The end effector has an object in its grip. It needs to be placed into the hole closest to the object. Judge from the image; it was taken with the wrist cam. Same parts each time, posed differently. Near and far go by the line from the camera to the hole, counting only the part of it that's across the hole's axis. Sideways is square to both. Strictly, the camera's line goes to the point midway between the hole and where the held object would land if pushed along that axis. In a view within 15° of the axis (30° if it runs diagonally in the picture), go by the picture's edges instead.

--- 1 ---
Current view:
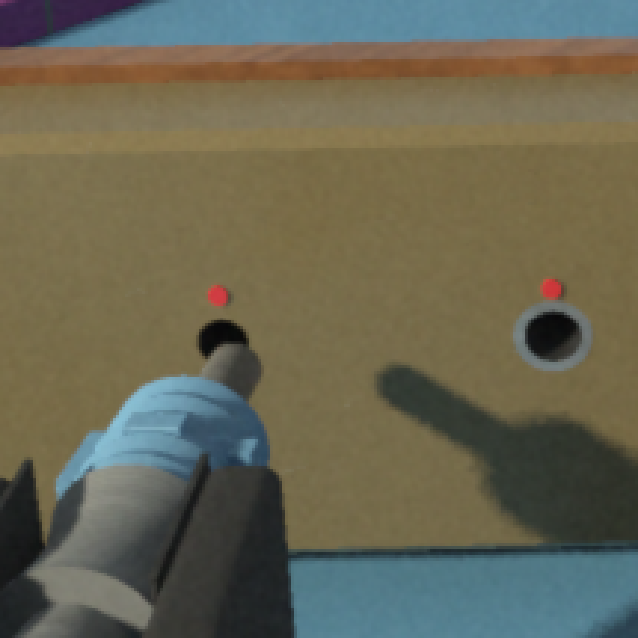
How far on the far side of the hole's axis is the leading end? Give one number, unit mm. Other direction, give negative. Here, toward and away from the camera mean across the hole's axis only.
-5.4

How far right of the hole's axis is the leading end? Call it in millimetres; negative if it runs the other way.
2.1

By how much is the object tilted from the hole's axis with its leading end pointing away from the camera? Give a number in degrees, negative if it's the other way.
-1.3

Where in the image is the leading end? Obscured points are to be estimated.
(236, 366)

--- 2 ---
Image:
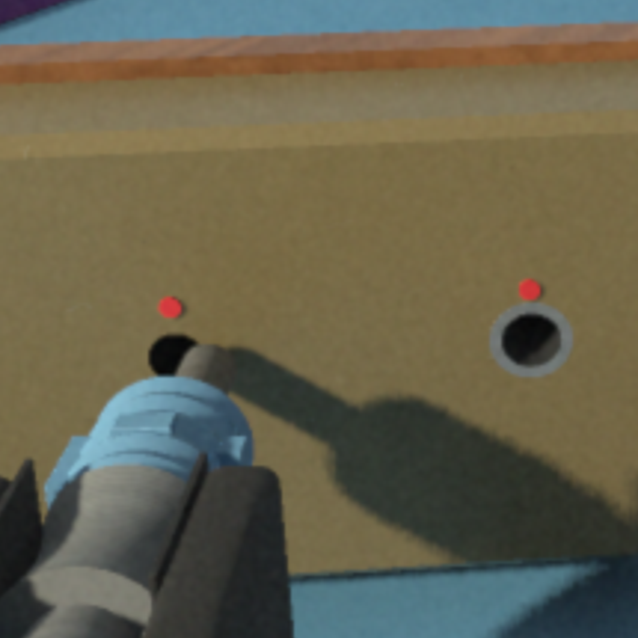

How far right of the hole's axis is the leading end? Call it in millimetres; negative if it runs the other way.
3.2

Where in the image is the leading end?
(210, 366)

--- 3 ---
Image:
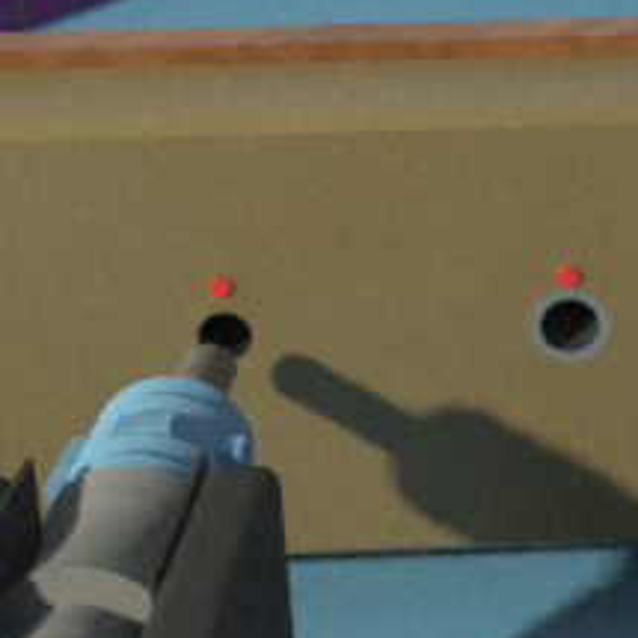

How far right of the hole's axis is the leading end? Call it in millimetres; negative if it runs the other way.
-0.1

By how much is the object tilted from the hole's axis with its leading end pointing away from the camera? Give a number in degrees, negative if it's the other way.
0.1

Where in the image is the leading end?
(210, 366)

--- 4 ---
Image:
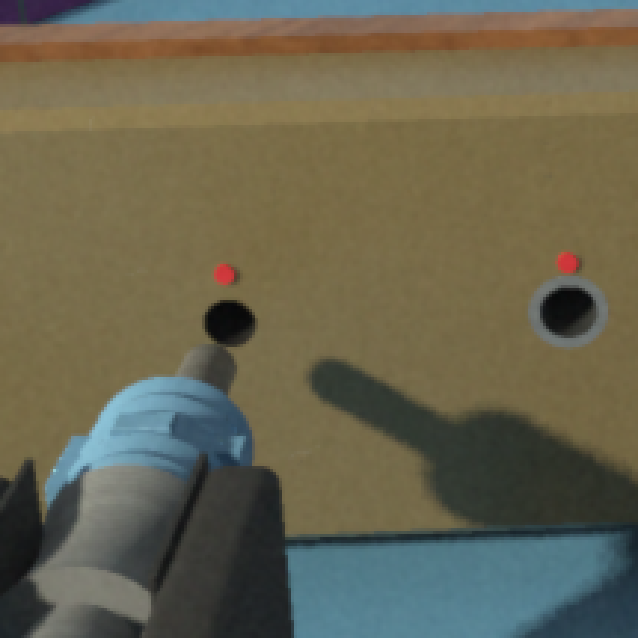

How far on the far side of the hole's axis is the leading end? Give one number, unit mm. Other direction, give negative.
0.0

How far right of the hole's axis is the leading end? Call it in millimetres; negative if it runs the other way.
0.0

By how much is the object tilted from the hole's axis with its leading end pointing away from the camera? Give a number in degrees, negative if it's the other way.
0.0

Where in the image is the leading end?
(210, 366)

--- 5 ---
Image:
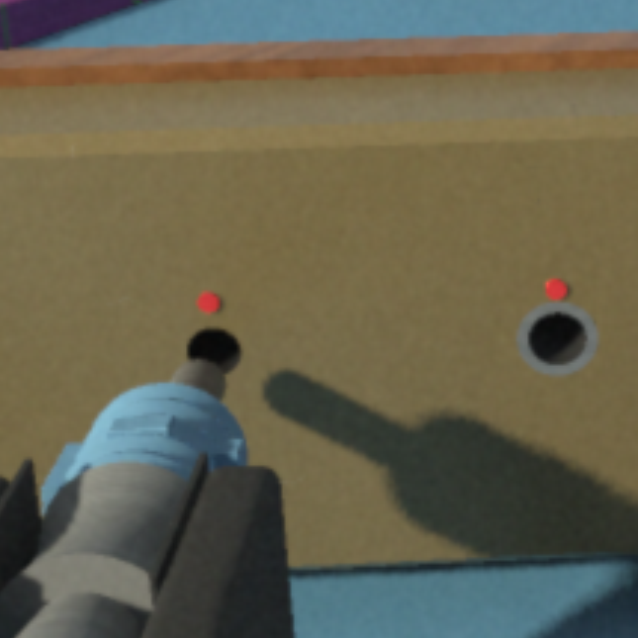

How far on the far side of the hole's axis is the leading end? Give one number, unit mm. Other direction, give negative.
0.0

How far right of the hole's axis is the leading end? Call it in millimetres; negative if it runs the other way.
0.0

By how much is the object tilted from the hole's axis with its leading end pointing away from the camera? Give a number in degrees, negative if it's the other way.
3.2

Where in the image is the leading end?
(199, 383)

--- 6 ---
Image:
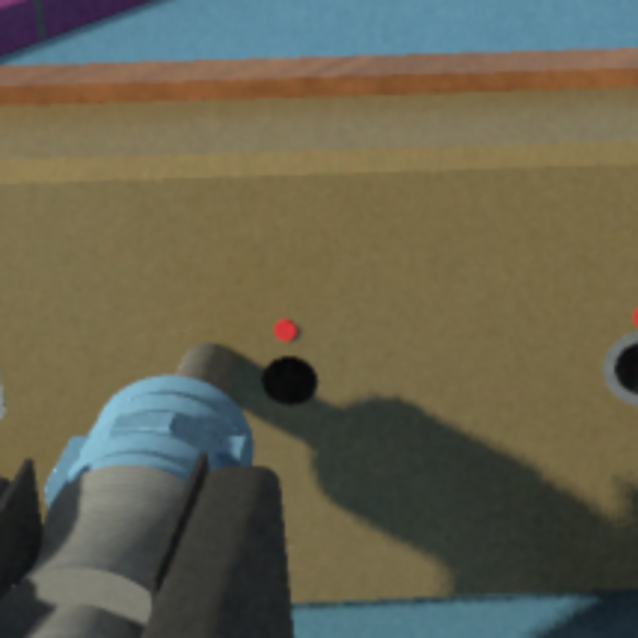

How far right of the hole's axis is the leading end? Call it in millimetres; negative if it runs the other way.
-7.5

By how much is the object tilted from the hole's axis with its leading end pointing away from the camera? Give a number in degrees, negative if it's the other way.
-0.1

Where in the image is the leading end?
(209, 365)

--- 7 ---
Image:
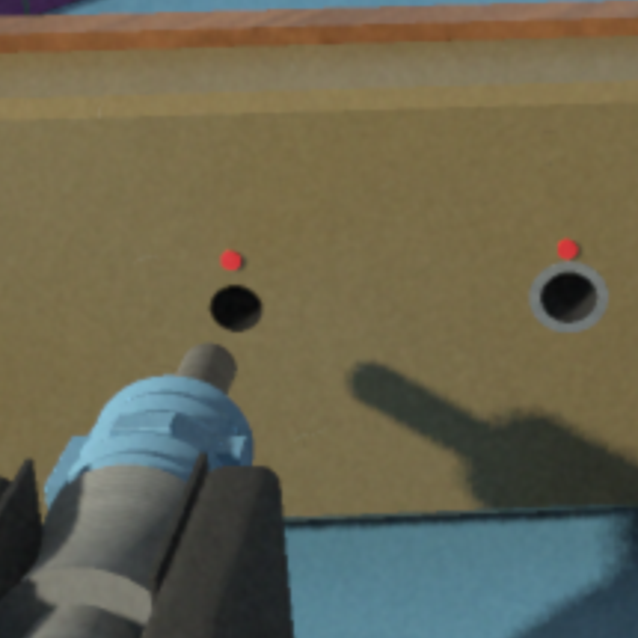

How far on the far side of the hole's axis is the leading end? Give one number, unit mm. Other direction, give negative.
-0.1

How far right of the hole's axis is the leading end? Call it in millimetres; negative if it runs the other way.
-0.1

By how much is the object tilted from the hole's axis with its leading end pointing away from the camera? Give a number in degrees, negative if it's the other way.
0.1

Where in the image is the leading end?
(209, 365)

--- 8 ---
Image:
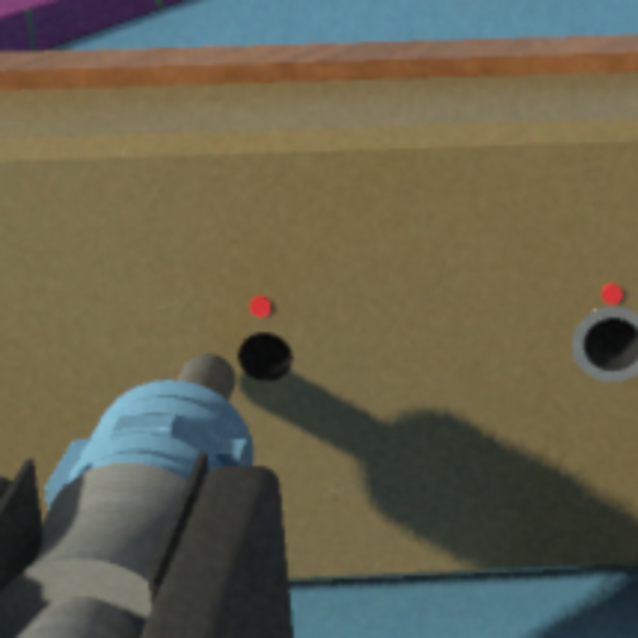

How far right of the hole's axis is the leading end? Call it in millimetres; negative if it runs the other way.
-4.1

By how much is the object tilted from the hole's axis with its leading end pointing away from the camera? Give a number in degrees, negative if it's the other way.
1.2

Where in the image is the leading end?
(209, 377)
